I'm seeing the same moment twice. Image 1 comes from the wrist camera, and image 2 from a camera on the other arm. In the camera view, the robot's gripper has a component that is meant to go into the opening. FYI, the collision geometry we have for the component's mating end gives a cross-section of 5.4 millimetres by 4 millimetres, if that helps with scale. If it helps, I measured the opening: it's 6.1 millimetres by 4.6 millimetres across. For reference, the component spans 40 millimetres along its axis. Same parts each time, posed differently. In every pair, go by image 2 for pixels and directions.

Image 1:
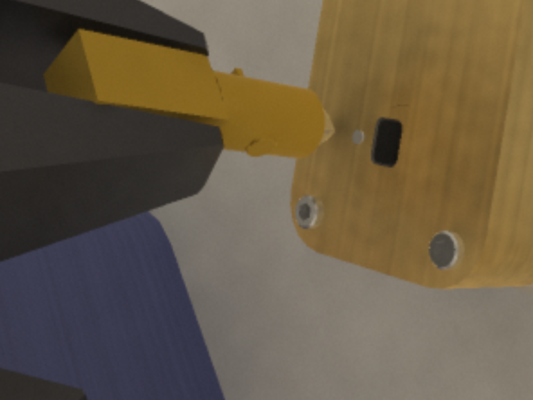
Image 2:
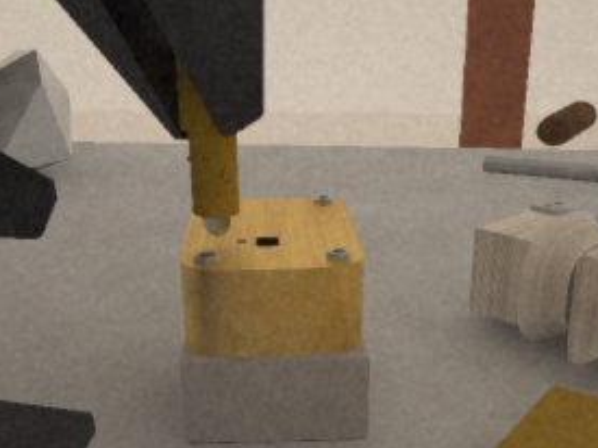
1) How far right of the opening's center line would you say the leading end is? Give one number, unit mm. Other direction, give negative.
-10.7
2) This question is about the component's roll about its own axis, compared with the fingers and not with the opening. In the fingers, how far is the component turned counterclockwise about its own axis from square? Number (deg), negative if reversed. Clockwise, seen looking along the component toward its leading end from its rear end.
0
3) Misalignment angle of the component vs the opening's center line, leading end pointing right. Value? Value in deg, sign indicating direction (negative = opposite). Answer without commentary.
0
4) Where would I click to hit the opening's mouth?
(267, 241)
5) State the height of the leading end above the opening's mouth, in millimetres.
1.8 mm

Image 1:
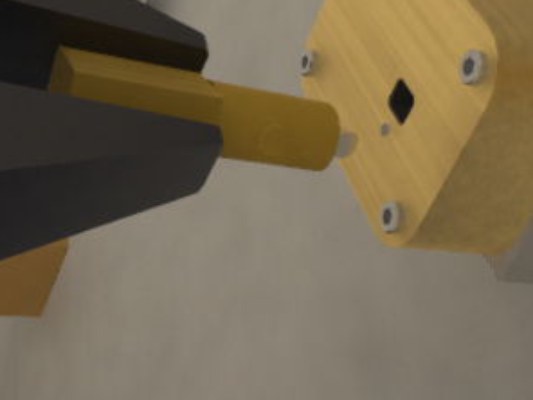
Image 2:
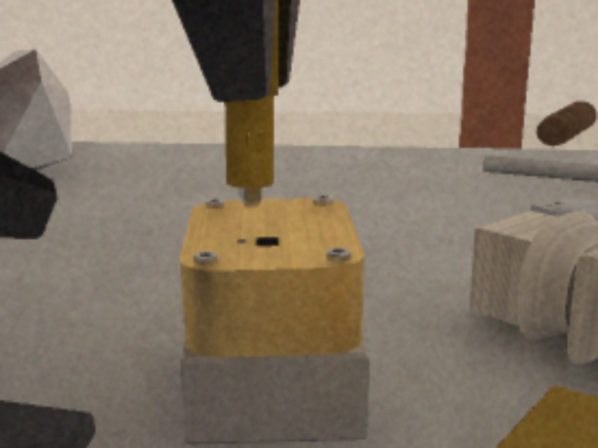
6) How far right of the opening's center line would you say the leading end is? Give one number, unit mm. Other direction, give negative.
-3.3
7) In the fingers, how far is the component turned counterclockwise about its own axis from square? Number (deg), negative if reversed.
31
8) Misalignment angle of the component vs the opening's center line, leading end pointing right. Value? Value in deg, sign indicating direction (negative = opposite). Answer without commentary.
-1
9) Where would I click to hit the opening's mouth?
(267, 241)
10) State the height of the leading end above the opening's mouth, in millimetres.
10.2 mm

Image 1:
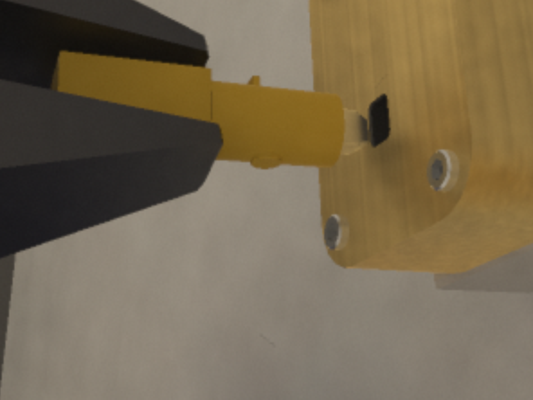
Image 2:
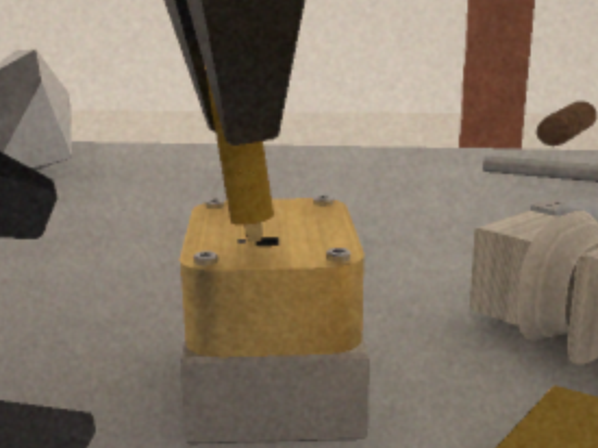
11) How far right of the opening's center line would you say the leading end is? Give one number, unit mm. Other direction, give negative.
-2.5
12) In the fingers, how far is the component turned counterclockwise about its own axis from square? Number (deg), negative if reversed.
-16
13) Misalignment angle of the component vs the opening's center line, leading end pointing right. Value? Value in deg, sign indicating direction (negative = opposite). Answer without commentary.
7
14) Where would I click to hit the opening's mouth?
(267, 241)
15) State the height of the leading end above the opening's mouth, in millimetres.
1.0 mm
